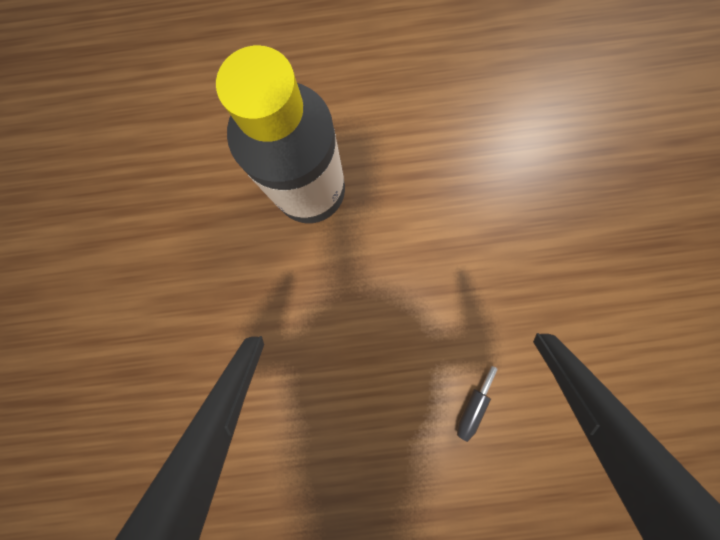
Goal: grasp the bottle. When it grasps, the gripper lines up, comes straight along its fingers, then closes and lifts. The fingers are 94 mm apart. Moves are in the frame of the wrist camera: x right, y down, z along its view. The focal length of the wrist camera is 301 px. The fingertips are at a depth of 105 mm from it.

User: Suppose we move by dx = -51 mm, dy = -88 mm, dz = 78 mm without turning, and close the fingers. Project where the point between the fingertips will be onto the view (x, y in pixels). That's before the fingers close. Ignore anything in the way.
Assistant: (297, 163)

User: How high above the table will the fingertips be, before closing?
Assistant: 25 mm

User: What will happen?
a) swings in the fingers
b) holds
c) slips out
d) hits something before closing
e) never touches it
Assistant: b

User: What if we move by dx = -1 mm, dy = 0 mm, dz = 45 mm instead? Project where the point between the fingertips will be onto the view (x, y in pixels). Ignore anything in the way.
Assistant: (384, 317)

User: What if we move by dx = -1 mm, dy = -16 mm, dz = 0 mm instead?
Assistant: (395, 292)
